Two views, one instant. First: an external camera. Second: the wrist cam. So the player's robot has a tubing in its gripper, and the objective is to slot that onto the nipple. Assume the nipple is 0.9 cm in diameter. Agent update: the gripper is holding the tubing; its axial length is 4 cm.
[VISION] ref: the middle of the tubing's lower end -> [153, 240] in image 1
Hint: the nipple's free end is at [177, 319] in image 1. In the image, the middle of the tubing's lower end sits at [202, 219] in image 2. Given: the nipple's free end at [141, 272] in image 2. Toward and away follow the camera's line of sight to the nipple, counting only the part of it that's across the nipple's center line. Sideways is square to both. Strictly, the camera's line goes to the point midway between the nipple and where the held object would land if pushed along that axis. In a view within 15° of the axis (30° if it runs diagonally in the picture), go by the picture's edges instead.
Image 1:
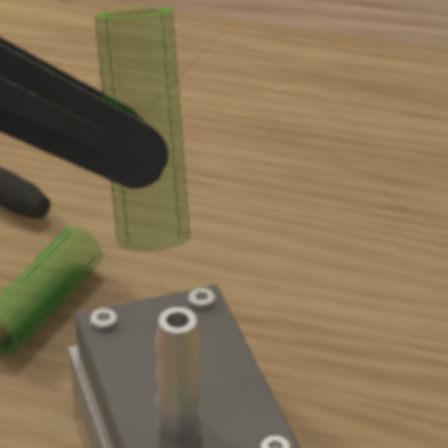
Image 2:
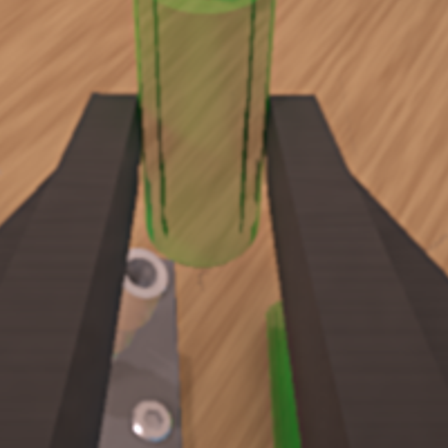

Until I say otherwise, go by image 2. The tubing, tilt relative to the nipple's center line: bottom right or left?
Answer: right

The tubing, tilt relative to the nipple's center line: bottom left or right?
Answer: right

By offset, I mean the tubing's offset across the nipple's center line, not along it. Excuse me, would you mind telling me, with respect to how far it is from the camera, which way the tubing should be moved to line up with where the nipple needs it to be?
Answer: Farther from the camera

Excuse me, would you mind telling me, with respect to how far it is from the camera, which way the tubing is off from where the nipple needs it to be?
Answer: Too near the camera

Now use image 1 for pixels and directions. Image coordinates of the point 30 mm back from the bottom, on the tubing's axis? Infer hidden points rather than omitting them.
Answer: [138, 70]

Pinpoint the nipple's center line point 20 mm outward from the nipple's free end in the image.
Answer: [176, 237]

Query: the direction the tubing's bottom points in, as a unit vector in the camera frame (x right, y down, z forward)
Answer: [0.08, 0.94, 0.34]

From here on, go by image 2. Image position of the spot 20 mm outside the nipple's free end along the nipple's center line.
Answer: [203, 190]

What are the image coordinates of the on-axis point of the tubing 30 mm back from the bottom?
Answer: [204, 36]

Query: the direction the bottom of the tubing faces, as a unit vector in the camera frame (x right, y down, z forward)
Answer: [-0.02, 0.71, 0.71]

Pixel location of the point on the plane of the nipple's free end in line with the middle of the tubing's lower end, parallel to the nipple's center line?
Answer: [139, 301]

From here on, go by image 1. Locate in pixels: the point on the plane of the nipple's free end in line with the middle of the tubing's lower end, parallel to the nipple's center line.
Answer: [155, 323]
